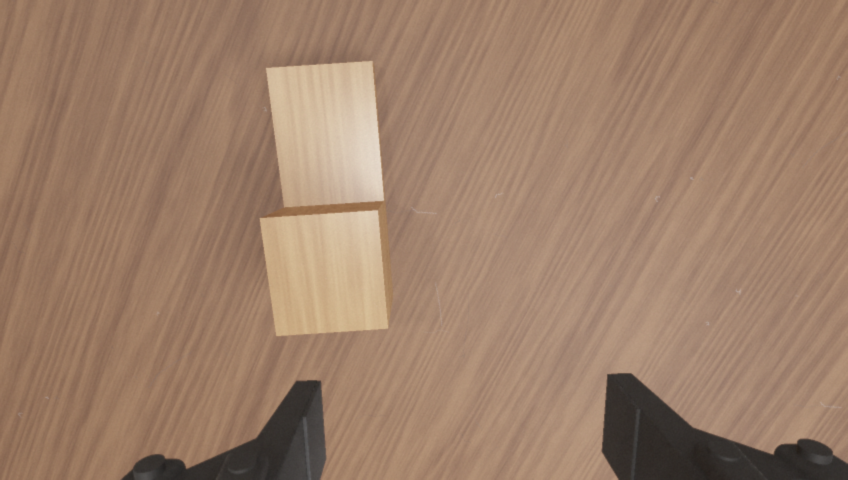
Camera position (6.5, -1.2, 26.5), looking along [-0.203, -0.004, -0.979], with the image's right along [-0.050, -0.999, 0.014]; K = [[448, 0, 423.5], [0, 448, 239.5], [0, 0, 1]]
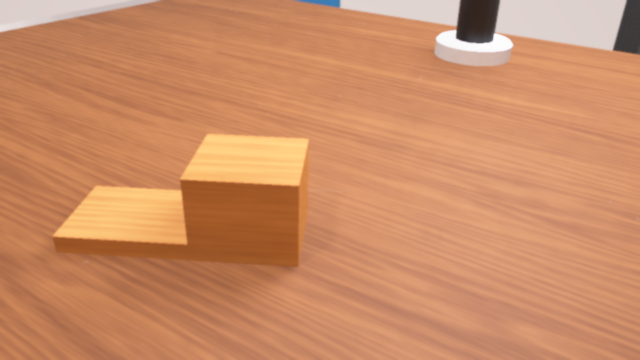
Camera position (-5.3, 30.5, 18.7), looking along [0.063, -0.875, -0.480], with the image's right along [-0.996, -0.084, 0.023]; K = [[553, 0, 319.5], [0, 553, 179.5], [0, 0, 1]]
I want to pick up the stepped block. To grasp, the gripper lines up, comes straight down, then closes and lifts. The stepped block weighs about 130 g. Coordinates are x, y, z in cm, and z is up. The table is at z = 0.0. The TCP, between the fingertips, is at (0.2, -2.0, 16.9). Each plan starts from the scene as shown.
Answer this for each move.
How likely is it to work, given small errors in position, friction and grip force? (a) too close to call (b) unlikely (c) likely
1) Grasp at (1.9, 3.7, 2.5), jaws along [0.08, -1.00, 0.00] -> c
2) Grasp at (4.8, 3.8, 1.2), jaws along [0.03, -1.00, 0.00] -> a
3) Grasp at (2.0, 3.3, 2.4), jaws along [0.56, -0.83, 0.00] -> b
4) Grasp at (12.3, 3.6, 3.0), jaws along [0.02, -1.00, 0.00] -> b
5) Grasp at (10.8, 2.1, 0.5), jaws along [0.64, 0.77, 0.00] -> b
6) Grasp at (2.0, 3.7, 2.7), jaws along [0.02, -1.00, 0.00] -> c
